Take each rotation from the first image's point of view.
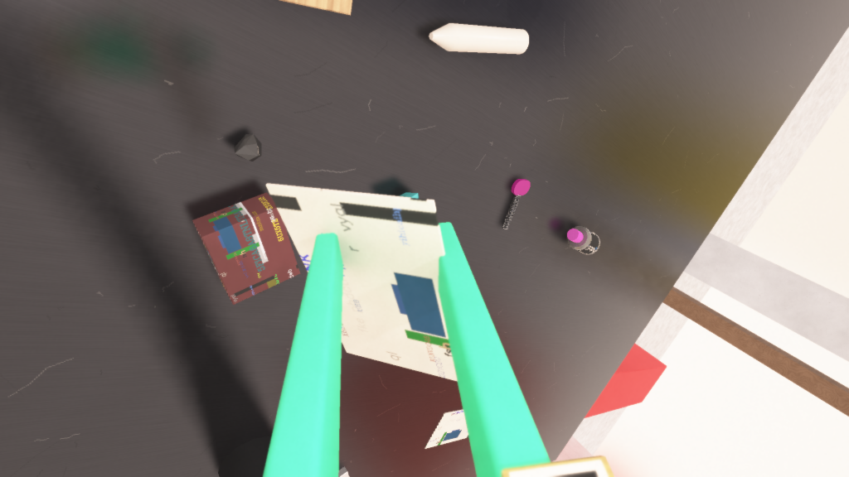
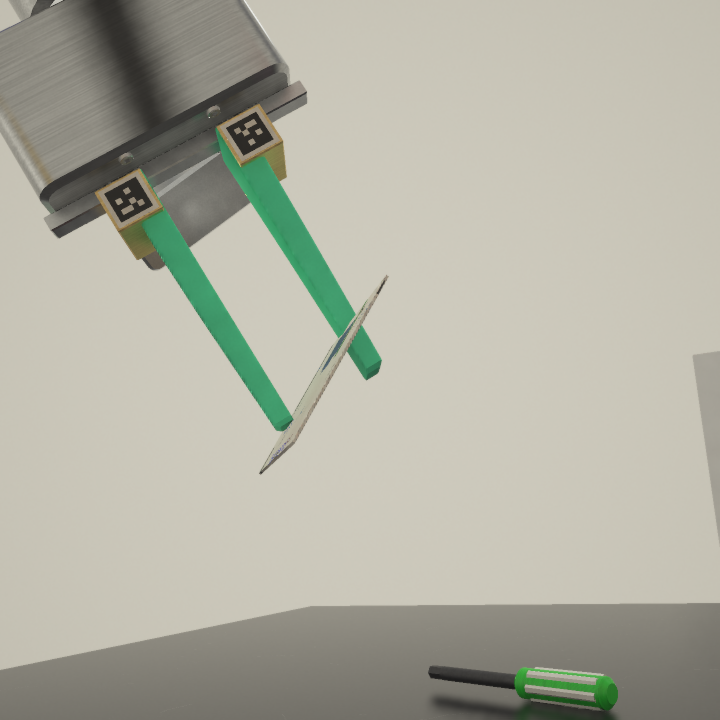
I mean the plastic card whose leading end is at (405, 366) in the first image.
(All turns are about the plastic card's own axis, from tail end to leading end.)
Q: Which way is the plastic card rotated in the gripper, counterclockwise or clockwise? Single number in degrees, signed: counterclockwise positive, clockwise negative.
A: -29

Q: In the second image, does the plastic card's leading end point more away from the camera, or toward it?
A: toward
